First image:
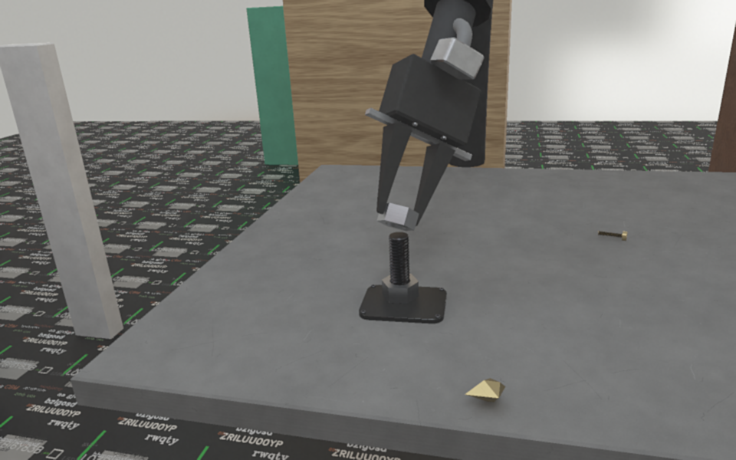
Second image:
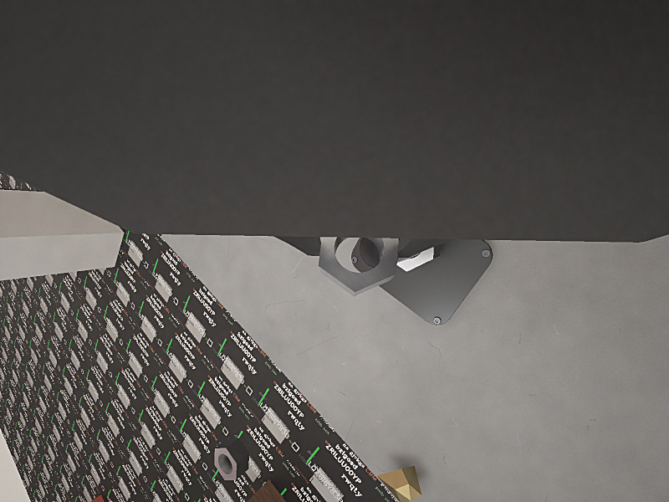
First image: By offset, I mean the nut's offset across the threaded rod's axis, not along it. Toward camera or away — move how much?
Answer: 4.5 mm away from the camera.
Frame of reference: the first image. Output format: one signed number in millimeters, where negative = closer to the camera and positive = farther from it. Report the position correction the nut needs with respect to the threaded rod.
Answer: 4.5
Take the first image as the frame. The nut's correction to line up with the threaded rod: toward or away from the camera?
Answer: Away
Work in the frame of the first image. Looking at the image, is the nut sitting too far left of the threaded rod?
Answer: Yes
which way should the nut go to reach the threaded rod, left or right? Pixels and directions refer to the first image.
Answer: right
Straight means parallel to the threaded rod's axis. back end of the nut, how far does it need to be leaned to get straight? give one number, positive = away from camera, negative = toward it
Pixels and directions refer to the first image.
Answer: -31°
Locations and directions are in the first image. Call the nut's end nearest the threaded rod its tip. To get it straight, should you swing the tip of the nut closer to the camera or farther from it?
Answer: farther
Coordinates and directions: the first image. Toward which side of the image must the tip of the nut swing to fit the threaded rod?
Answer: Right
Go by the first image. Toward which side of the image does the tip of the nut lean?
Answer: Left
